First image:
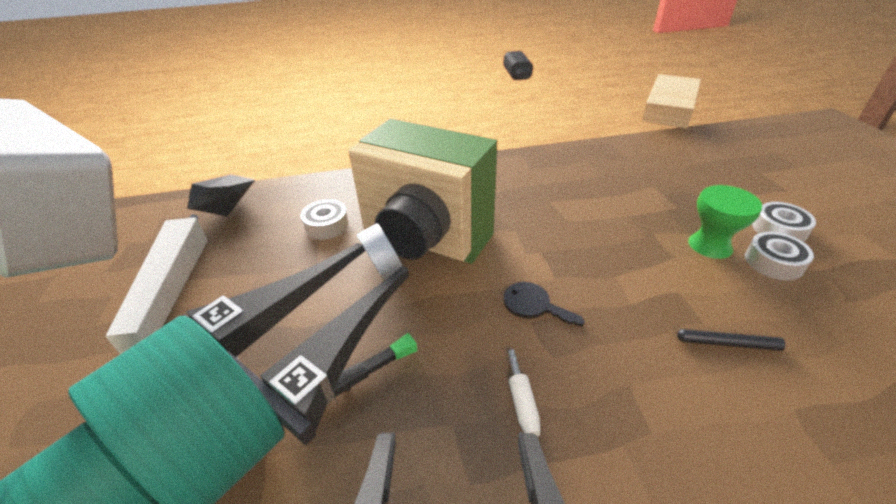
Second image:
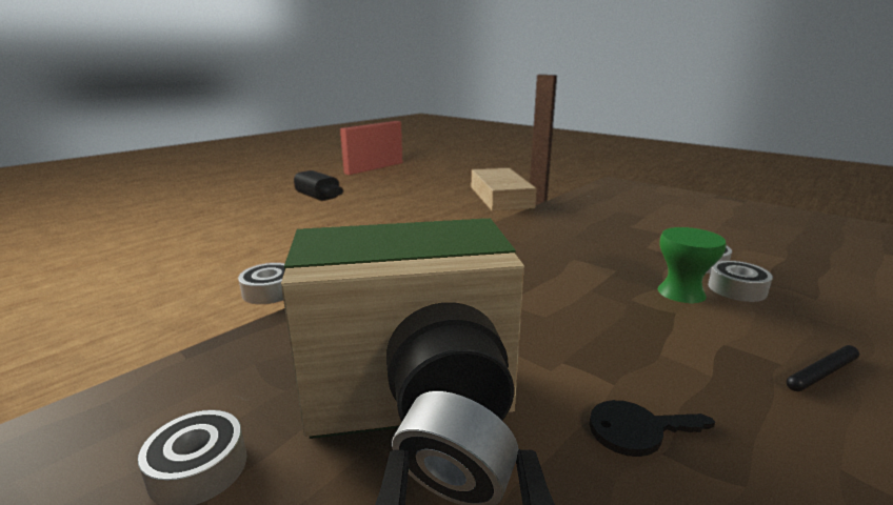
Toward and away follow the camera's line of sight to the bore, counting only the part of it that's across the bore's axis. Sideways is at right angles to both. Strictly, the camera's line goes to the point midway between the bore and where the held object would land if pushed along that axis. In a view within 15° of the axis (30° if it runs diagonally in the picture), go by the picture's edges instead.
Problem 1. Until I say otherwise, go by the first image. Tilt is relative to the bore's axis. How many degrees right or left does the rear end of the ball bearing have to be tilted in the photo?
17° right.

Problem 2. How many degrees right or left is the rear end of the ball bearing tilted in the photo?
17° left.

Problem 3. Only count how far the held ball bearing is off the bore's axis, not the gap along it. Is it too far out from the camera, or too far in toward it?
Too far out from the camera, 2 mm.

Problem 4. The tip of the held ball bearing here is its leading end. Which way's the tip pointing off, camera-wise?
Toward the camera.

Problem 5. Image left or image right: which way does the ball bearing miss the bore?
Image right

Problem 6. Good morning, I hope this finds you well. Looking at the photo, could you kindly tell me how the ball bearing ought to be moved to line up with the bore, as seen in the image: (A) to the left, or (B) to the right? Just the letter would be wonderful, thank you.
A

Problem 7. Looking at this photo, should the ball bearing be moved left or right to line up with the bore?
It should be moved left.
